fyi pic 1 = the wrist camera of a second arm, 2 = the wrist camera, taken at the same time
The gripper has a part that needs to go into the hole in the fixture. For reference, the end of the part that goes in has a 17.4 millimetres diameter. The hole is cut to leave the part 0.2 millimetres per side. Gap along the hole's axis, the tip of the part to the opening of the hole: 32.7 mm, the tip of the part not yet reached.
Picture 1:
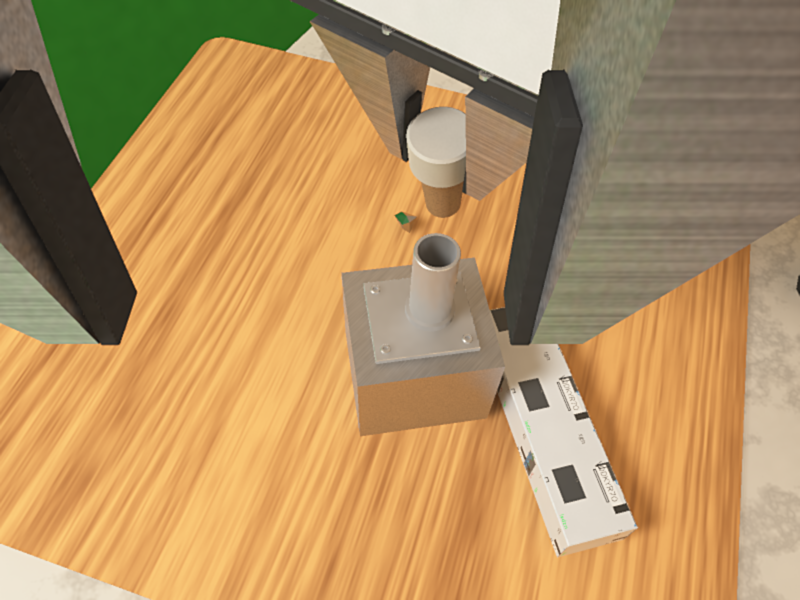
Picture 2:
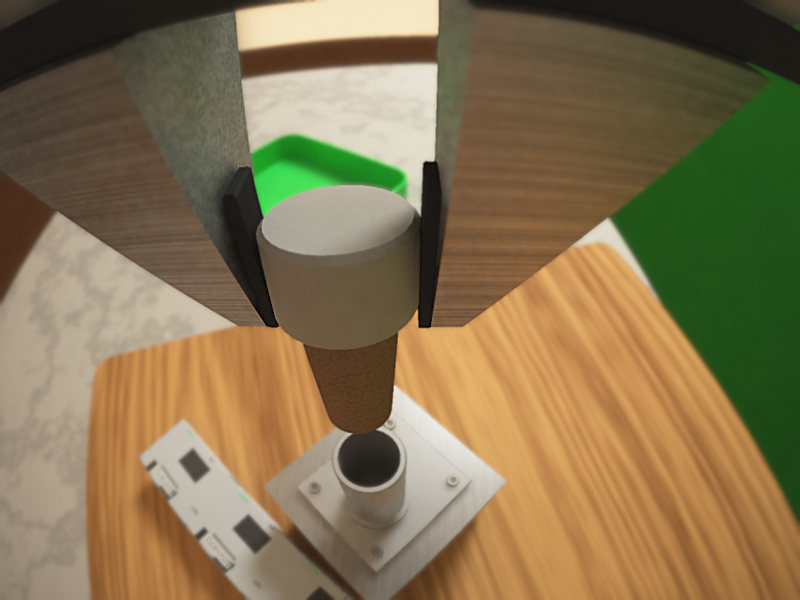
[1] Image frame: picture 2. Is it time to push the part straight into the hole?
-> Not yet. Swing the part's back end 11° closer to the camera, pivoting on its tip. Then guide it straight in.

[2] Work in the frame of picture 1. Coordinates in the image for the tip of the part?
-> (443, 202)

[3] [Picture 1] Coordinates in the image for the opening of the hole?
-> (437, 251)

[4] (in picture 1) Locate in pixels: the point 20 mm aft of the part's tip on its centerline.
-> (442, 174)

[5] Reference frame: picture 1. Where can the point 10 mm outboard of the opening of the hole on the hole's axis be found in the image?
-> (439, 237)

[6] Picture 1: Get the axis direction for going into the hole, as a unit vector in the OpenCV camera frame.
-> [-0.03, 0.54, 0.84]

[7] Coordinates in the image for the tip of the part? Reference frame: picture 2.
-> (359, 406)

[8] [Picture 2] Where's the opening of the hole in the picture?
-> (369, 457)

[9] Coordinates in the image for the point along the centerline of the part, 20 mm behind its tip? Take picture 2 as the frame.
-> (350, 339)

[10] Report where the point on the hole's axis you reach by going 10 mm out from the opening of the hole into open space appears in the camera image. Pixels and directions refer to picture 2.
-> (366, 445)

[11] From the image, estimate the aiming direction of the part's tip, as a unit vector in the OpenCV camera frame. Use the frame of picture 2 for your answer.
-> [0.01, 0.78, 0.62]

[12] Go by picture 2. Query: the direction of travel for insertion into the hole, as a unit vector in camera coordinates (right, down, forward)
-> [0.00, 0.65, 0.76]

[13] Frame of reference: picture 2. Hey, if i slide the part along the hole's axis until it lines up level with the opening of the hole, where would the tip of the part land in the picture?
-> (369, 457)

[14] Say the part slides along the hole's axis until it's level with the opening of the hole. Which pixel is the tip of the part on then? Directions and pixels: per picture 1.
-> (437, 251)

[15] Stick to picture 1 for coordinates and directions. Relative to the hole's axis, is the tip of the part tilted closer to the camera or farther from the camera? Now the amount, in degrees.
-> 10° farther
